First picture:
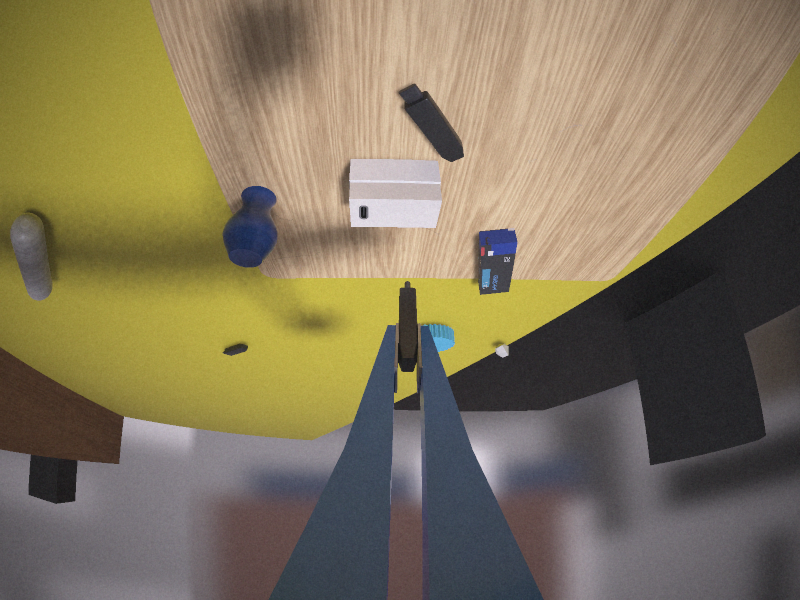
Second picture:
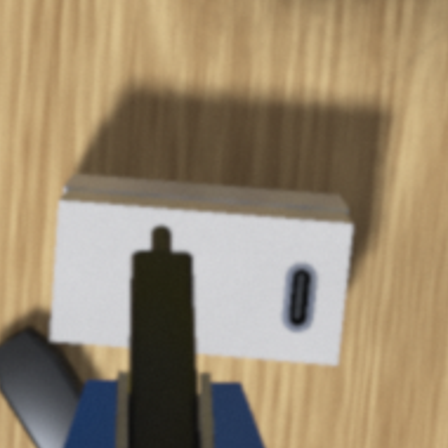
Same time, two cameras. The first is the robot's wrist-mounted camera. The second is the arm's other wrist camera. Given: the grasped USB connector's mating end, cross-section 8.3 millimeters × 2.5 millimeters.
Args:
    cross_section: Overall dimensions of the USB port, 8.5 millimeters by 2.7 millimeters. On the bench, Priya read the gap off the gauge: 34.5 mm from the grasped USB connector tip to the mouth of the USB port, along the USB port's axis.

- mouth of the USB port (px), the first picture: (363, 212)
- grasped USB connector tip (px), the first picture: (407, 288)
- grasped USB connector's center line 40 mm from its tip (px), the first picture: (407, 351)
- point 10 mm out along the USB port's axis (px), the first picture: (363, 229)
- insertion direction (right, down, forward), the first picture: [-0.02, -0.90, 0.43]
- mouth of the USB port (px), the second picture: (299, 297)
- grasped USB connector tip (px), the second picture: (160, 252)
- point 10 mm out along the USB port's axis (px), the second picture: (304, 312)
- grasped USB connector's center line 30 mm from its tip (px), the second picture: (161, 424)
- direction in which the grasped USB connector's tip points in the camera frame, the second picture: [0.03, -0.62, 0.79]
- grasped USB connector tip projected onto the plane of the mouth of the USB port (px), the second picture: (167, 209)
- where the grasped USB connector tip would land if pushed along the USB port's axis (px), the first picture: (404, 227)
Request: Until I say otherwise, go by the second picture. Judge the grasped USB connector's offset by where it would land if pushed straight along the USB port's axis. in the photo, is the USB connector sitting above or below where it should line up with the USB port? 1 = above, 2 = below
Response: 1
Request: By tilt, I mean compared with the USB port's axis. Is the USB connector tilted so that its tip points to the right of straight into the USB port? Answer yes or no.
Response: no
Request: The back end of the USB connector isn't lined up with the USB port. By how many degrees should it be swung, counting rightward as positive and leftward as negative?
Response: -2°
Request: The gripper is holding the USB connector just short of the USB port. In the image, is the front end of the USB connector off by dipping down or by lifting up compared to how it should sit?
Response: up
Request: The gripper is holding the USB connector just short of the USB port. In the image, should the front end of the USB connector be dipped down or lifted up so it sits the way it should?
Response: down
